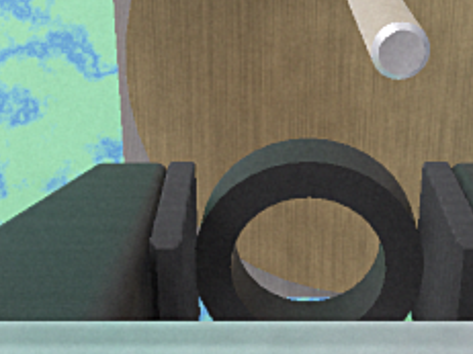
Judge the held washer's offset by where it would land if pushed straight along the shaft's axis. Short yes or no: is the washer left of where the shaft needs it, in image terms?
Yes
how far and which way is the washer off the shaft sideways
15.3 mm left
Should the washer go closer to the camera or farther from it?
Closer
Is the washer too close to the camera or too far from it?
Too far
